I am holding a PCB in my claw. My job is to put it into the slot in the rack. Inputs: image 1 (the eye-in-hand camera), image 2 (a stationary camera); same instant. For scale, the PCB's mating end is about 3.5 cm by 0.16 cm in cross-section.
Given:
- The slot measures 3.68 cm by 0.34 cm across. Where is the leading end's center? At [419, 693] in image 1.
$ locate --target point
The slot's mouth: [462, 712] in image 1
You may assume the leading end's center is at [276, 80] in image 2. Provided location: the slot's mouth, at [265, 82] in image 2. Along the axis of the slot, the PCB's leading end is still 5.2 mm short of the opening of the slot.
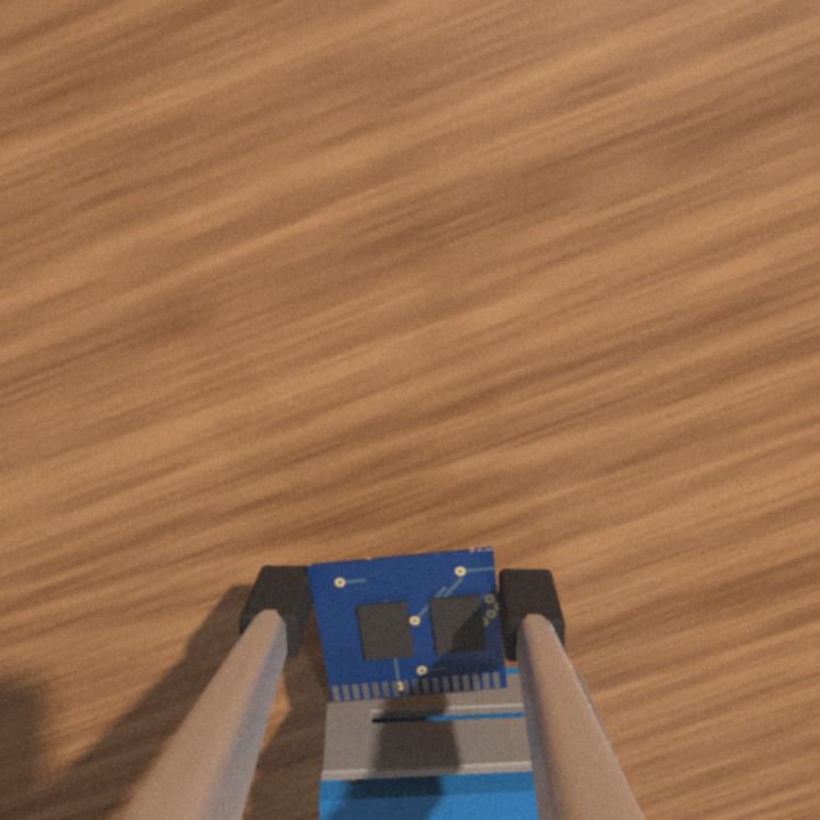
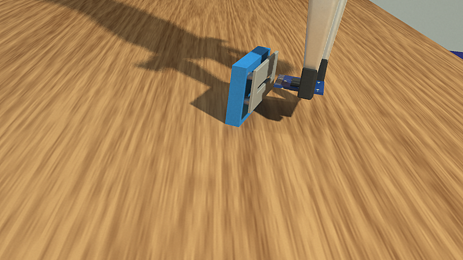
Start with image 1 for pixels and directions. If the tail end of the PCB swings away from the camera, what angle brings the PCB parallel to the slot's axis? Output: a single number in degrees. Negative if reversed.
1
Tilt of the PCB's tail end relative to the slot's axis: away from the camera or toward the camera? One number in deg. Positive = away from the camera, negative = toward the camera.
-1
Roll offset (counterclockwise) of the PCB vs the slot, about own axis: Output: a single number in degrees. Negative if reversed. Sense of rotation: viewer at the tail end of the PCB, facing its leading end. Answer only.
-5
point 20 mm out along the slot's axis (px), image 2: [295, 88]
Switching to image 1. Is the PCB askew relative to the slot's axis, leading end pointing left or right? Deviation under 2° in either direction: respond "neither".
right
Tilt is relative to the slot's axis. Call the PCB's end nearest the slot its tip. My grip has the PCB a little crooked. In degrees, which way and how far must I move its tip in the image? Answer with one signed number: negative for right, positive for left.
7°
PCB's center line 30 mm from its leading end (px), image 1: [400, 561]
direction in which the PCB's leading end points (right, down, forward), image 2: [-0.97, -0.18, 0.14]
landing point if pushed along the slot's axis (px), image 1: [419, 714]
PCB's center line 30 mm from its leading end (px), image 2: [322, 87]
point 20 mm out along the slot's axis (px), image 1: [464, 626]
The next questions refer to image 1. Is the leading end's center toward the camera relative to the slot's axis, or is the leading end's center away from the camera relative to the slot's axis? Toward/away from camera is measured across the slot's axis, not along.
toward
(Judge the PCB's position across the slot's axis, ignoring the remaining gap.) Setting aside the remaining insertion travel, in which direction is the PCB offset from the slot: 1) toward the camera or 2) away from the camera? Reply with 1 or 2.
1
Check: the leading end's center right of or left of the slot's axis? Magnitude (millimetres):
left, 8.7 mm
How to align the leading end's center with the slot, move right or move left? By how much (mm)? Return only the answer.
right, 8.7 mm
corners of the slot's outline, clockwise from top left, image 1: [371, 710], [550, 703], [554, 714], [372, 722]
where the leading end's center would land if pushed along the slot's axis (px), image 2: [268, 78]
